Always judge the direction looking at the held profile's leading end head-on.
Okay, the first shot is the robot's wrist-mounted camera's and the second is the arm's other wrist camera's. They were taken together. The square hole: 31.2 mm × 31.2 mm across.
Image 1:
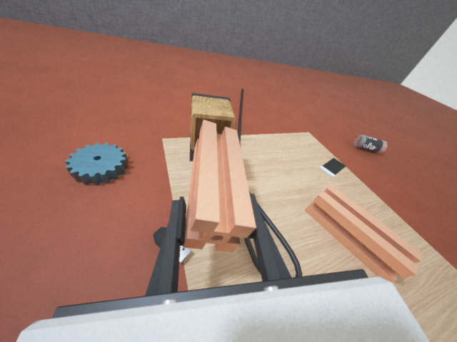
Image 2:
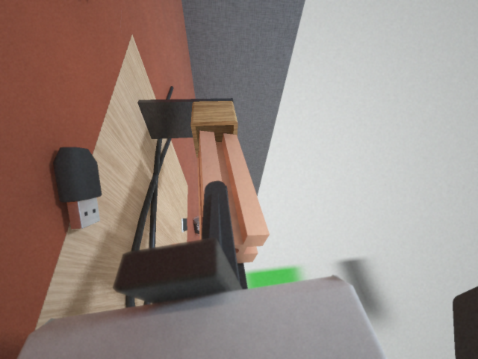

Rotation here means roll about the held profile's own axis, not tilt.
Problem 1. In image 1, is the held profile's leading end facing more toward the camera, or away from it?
away

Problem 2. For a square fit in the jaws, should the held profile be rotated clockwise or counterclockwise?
clockwise

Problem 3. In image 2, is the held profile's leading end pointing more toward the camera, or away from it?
away
